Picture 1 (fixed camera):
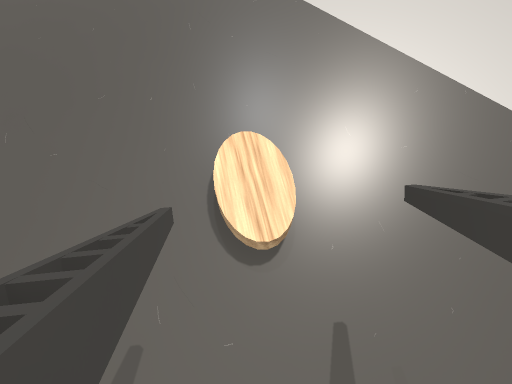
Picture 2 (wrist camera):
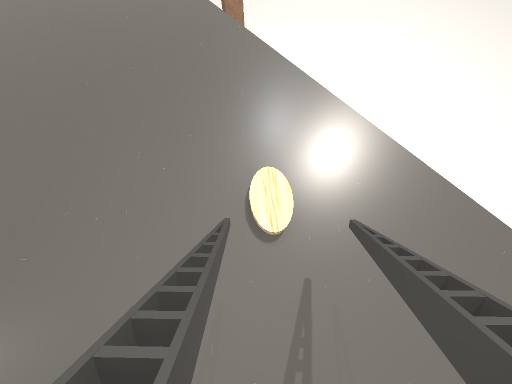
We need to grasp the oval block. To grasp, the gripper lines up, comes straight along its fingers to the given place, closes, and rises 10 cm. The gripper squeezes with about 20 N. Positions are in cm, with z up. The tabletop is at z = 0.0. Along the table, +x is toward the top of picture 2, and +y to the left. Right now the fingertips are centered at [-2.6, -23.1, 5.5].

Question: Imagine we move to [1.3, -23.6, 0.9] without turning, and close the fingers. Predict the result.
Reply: It's held firmly, and lifts cleanly.

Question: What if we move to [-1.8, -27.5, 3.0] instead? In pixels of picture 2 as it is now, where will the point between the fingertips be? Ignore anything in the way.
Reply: [334, 220]

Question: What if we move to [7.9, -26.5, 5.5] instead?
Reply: [318, 112]
